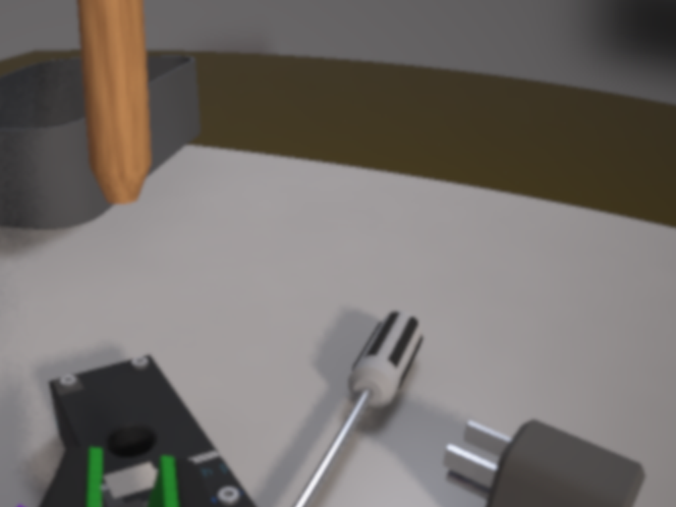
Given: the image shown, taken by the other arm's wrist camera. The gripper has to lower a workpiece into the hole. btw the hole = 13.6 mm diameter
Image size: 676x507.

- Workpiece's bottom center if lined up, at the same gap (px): [99, 193]

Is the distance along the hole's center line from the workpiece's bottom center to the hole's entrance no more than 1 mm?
No

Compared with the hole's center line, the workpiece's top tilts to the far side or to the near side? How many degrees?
Far side, 1 degree
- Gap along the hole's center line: 0.0713 m
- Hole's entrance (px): [130, 439]
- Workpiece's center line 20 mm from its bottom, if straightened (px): [112, 110]

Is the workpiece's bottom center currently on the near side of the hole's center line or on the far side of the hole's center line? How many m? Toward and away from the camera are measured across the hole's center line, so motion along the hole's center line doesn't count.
Near side, 0.0055 m

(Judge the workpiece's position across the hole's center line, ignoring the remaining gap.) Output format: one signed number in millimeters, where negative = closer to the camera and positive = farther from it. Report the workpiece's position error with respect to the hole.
-5.5
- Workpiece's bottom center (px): [122, 199]

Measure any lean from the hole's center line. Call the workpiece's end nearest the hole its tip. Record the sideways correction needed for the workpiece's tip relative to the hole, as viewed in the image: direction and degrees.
Right, 3°

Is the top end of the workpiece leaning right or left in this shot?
Right.
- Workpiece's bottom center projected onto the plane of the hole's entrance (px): [149, 450]
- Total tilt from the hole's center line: 3 degrees
